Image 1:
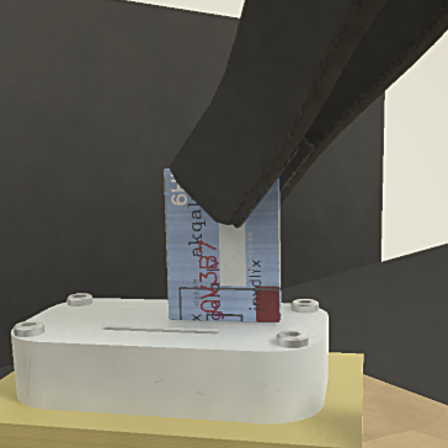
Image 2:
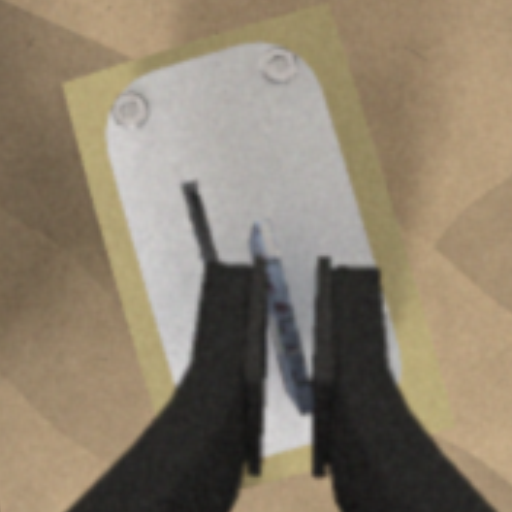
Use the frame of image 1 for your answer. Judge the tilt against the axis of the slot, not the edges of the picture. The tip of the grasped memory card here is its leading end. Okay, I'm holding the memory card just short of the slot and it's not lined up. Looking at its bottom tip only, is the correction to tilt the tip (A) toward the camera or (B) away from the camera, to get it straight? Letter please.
B
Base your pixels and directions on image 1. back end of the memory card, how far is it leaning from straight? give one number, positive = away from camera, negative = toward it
+5°
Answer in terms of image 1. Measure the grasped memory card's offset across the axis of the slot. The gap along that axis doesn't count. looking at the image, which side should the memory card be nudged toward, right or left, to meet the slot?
left
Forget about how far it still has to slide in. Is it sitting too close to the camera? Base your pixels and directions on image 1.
No
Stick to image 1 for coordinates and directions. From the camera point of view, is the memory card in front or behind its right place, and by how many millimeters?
Behind, 3.5 mm
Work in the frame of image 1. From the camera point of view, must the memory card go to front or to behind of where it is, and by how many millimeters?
To front, 3.5 mm
